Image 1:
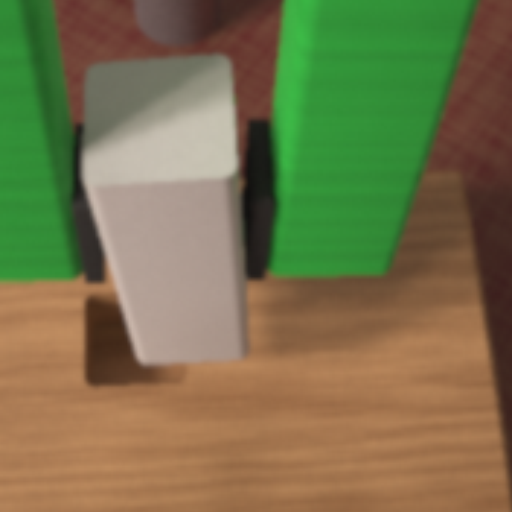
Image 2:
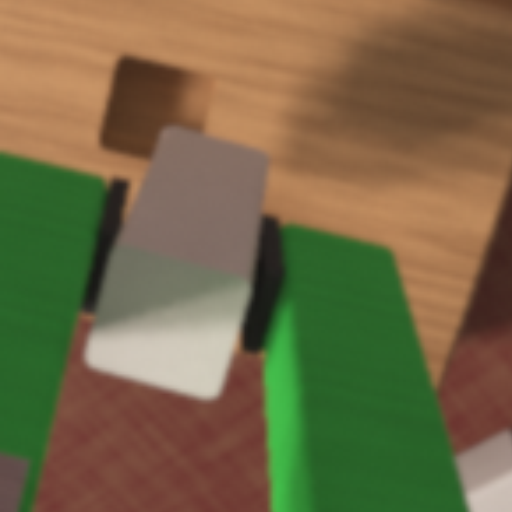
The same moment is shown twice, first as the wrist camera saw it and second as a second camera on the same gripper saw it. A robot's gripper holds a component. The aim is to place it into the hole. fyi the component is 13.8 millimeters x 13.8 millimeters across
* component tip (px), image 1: (192, 310)
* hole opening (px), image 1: (134, 337)
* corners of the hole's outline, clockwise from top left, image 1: (84, 294), (183, 289), (187, 382), (84, 387)
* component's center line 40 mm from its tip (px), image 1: (159, 124)
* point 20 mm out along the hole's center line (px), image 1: (123, 270)
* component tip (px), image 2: (204, 188)
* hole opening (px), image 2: (157, 113)
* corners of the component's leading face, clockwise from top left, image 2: (165, 123), (272, 152), (243, 251), (139, 222)
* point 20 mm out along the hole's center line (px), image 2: (145, 158)
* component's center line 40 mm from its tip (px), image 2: (167, 318)
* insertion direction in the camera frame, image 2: [0.04, -0.34, 0.94]
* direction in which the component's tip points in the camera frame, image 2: [0.10, -0.33, 0.94]
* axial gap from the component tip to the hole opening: 15.2 mm
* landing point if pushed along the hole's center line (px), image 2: (209, 151)
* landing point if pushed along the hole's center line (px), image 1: (194, 359)
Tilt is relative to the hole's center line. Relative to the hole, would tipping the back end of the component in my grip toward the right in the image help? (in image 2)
Yes
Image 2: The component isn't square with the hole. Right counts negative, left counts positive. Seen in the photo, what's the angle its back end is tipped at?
3°
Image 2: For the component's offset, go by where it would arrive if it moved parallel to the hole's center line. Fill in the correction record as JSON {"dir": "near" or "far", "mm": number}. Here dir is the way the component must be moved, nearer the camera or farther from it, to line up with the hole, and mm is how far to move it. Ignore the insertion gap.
{"dir": "near", "mm": 4.0}
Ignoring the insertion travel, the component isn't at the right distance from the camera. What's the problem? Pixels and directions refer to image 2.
It's too far from the camera.
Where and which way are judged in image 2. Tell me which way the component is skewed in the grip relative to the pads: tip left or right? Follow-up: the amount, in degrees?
right, 5°
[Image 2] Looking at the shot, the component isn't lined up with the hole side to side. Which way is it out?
Right
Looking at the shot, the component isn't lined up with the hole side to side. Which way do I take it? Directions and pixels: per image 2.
Left
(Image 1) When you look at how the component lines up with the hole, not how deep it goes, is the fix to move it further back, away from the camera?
Yes
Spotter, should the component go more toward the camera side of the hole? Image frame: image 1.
No
